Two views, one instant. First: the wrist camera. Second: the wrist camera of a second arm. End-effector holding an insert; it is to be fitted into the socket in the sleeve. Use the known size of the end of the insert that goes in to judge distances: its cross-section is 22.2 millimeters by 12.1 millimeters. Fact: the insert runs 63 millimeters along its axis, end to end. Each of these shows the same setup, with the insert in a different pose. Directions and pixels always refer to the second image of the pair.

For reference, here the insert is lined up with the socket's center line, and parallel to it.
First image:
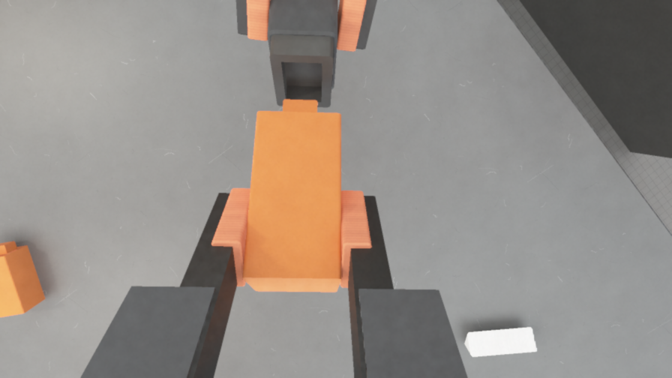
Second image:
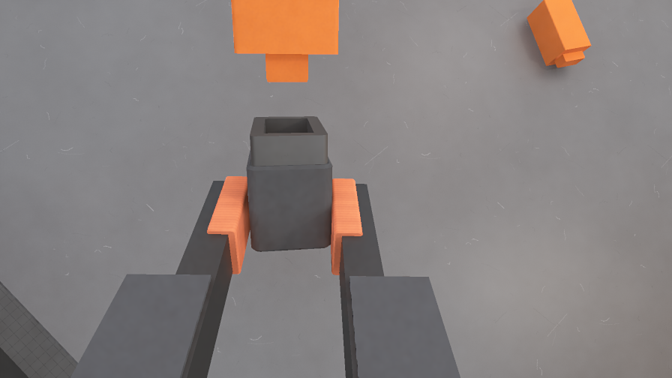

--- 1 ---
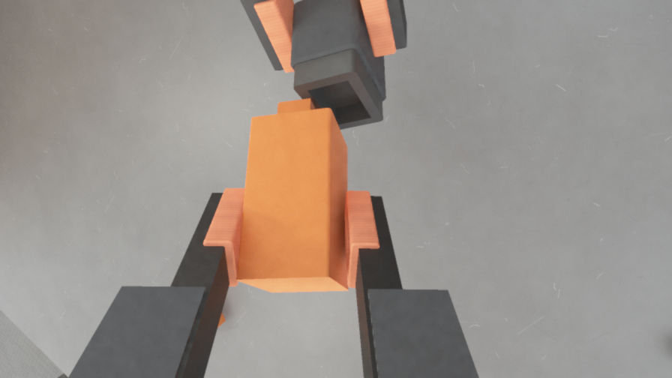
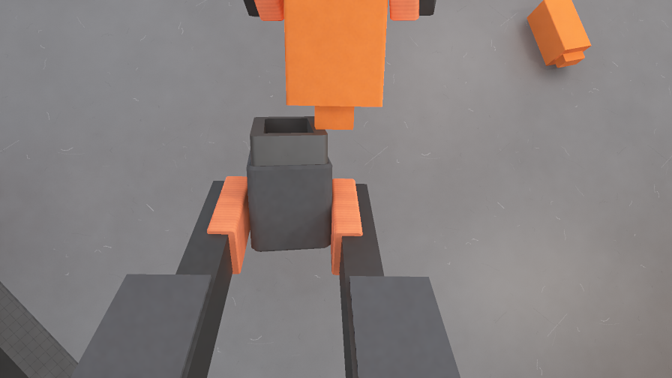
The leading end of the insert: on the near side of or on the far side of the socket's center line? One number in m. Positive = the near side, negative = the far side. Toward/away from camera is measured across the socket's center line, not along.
-0.003

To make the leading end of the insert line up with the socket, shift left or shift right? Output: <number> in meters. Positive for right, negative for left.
-0.016
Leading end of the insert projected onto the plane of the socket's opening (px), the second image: (334, 123)
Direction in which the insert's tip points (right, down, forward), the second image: [-0.01, 0.94, 0.33]

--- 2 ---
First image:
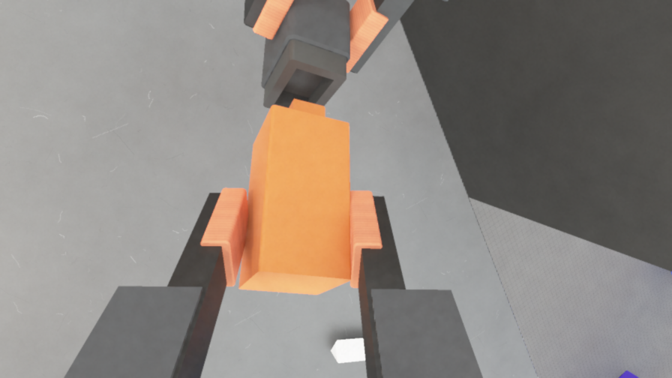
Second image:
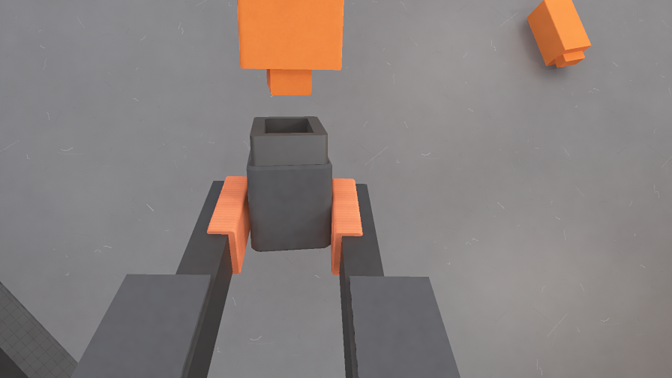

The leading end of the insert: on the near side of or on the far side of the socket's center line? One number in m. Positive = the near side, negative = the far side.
-0.001

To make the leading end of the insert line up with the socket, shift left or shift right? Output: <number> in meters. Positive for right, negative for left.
0.000
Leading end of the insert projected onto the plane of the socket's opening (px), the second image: (288, 124)
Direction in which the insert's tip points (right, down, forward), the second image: [-0.03, 0.93, 0.36]
